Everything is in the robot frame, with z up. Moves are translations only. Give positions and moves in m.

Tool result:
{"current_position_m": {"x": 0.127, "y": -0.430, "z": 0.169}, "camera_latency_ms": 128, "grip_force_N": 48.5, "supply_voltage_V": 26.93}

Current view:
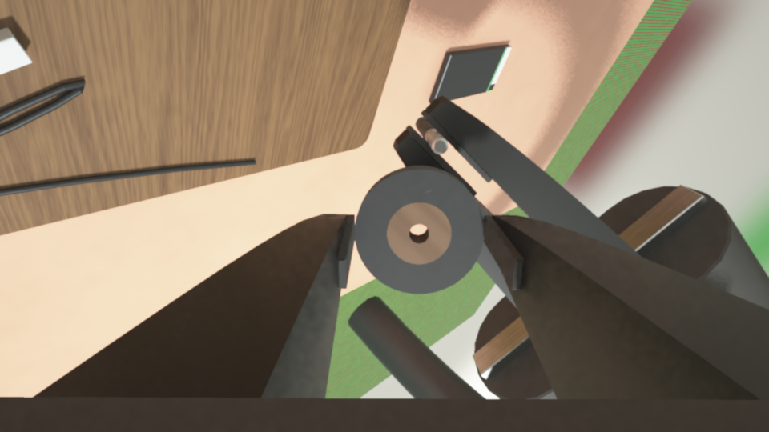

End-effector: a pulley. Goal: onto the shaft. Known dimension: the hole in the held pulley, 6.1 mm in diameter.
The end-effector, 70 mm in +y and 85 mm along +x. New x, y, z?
{"x": 0.212, "y": -0.360, "z": 0.169}
